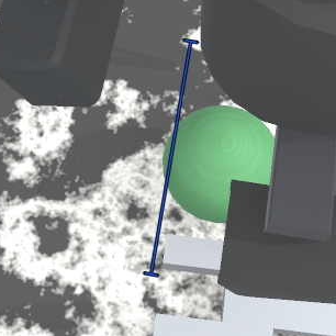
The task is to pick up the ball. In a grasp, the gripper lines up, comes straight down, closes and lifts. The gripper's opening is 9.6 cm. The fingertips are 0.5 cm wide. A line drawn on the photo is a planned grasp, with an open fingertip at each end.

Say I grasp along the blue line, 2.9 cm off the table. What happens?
It slips out as the fingers close.
